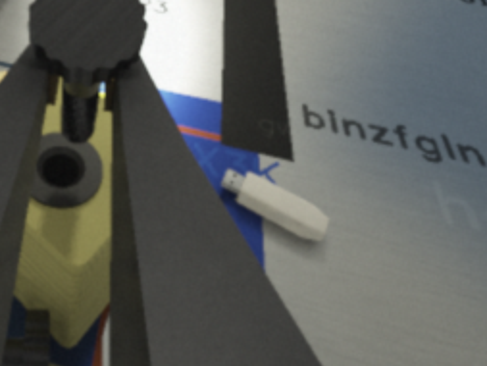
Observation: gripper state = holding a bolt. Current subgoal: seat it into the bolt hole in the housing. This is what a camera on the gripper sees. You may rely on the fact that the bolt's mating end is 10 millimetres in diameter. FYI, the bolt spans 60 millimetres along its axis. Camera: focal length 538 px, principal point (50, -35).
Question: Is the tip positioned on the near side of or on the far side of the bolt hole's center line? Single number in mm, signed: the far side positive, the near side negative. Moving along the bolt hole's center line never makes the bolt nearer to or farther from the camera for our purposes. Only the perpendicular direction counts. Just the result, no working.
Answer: 4.5
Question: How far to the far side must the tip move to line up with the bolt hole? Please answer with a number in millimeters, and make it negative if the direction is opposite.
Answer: -4.5
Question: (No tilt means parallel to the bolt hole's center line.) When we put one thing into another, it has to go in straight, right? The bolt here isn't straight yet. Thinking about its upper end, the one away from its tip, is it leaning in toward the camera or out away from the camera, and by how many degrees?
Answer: In toward the camera, 18 degrees.
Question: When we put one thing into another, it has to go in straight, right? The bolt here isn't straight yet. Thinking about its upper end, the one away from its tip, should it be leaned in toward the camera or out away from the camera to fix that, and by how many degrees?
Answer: Out away from the camera, 18 degrees.
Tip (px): (77, 127)
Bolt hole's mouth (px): (60, 166)
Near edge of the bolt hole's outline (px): (59, 183)
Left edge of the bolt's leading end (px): (60, 125)
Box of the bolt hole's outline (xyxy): [42, 150, 79, 183]
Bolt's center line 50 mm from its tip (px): (85, 41)
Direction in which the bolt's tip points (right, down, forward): [0.01, 0.61, 0.80]
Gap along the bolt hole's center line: 12.5 mm
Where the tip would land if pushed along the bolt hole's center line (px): (74, 154)
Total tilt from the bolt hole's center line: 18°
